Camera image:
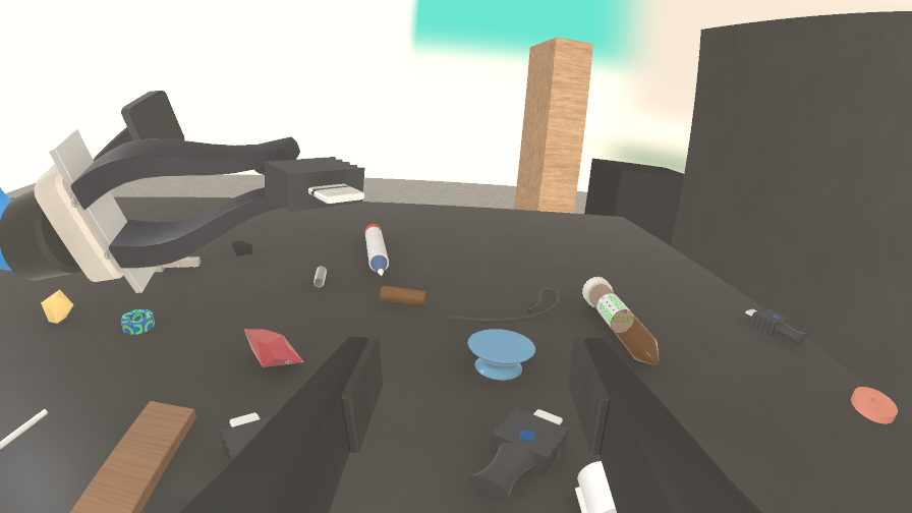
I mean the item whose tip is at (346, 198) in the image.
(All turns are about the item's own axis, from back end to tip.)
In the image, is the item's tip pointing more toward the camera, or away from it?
toward
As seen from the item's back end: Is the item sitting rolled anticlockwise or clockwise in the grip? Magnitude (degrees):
24° anticlockwise
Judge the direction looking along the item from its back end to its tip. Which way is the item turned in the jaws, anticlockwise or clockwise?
anticlockwise
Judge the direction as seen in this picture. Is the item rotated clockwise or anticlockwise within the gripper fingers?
clockwise
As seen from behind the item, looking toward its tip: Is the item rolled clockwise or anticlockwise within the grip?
anticlockwise
